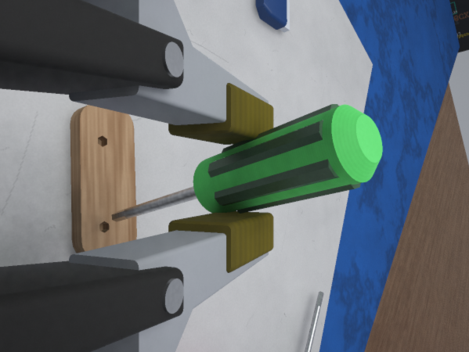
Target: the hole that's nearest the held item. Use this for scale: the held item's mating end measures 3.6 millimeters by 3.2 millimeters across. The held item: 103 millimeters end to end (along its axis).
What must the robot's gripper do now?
Tilt the held item's tail end 6.6 deg down in the image and 6.2 deg farther from the camera, pivoting on its tip. Shift the held item 3.6 mm down in the image and 0.5 mm farther from the camera. Then guide it straight in.
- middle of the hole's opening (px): (104, 227)
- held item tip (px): (115, 217)
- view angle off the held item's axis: 26.2 deg
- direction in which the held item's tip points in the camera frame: [-0.69, 0.21, 0.70]
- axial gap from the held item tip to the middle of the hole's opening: 8.7 mm
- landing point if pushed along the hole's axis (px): (103, 217)
